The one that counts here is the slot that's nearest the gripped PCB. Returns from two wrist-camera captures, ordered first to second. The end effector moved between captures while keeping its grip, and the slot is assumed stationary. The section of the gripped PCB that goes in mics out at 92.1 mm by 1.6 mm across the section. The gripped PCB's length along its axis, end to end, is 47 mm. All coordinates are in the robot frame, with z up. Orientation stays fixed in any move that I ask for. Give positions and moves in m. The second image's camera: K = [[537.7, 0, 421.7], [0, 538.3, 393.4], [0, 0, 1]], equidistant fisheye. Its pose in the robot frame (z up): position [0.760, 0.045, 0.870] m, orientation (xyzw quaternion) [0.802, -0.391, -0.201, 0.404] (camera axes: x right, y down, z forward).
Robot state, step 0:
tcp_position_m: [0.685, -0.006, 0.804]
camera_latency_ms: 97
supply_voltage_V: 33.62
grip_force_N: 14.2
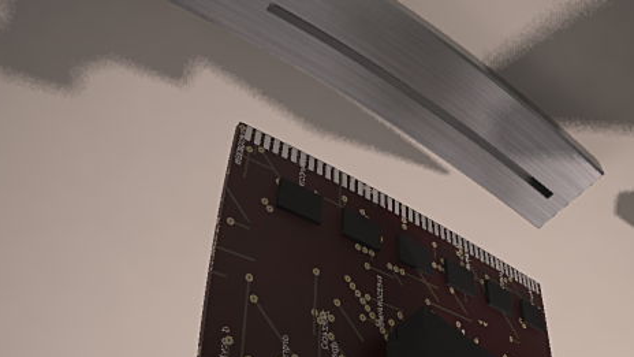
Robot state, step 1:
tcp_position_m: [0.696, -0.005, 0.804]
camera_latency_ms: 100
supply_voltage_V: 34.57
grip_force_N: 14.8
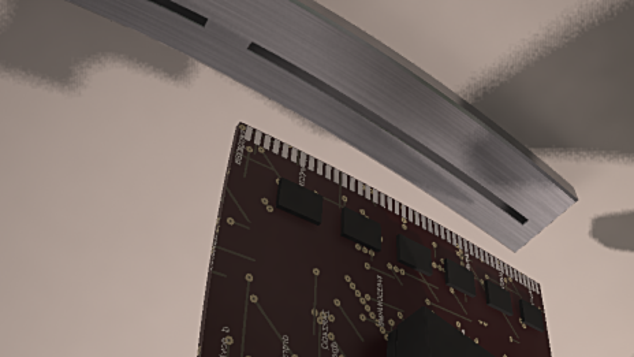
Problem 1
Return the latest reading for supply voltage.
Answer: 34.57 V

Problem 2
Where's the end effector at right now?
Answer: [0.696, -0.005, 0.804]

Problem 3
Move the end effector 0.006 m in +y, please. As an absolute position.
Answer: [0.696, 0.001, 0.804]
